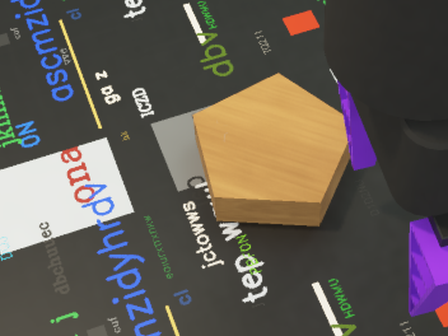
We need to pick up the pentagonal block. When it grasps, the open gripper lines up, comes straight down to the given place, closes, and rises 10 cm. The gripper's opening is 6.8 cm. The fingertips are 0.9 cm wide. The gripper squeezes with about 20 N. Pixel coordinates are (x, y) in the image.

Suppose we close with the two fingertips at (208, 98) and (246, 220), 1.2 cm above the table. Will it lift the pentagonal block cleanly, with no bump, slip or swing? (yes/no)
yes
